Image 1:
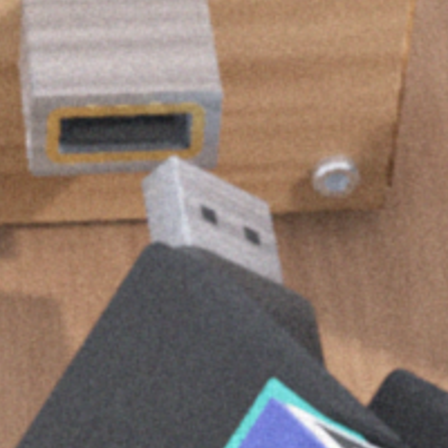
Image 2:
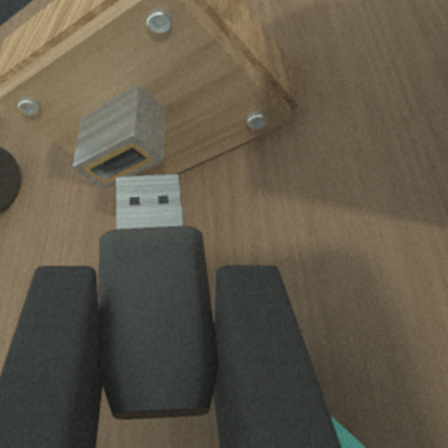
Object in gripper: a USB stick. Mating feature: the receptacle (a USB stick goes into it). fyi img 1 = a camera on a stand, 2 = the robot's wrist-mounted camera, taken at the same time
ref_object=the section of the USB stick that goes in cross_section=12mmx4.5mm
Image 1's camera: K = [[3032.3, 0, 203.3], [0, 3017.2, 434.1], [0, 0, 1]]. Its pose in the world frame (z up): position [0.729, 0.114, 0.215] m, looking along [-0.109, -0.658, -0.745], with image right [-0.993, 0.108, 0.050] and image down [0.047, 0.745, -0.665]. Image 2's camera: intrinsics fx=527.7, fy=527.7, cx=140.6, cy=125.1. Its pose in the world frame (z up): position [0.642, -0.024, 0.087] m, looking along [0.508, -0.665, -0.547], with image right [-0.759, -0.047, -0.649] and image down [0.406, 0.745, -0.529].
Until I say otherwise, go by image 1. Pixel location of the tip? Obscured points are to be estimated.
(204, 191)
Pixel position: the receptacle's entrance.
(125, 133)
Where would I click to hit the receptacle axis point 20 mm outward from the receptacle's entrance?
(146, 288)
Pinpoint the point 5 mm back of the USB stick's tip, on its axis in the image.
(212, 233)
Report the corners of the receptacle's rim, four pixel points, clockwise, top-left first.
(59, 116), (193, 111), (190, 149), (58, 154)
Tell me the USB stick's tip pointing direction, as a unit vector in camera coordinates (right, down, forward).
[-0.14, -0.80, 0.58]
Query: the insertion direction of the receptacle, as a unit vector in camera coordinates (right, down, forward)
[-0.11, -0.75, 0.66]
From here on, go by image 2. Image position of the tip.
(147, 181)
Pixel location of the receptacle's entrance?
(117, 164)
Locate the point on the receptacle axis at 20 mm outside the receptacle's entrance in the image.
(109, 251)
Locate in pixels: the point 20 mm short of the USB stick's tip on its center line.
(153, 280)
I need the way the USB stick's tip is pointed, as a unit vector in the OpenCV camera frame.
[-0.04, -0.78, 0.63]
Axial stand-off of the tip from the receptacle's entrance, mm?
6 mm
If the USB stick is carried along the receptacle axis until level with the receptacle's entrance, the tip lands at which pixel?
(148, 156)
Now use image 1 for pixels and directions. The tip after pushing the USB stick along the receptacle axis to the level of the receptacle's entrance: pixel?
(197, 145)
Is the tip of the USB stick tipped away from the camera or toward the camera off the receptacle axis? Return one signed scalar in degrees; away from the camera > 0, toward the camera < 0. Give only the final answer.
-5.6
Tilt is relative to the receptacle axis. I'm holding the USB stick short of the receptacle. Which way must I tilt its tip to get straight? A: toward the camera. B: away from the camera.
B
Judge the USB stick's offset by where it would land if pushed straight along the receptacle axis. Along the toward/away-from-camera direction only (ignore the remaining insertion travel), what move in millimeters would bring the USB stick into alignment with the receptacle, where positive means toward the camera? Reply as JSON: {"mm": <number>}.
{"mm": 3}
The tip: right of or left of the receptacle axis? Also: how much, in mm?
right, 6 mm
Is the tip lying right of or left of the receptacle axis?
right
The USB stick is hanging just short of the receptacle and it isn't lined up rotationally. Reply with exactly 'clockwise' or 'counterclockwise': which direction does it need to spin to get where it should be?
counterclockwise
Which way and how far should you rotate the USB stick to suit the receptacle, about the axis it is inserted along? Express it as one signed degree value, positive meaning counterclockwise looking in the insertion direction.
+39.1°
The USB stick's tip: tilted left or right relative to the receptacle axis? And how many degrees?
left, 1.2 deg
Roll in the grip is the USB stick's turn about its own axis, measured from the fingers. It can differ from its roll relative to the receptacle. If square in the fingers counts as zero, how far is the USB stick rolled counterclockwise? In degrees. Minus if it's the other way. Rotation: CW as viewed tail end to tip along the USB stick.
-0.1
